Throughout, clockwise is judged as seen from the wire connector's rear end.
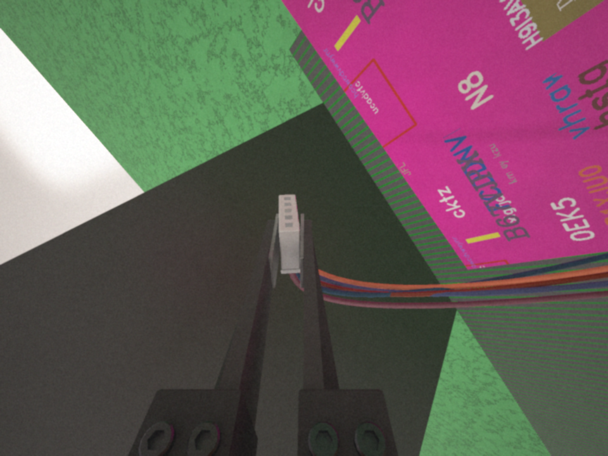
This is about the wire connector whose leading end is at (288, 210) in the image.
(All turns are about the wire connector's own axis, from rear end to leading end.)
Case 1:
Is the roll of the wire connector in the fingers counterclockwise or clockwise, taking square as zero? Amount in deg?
Clockwise, 5°
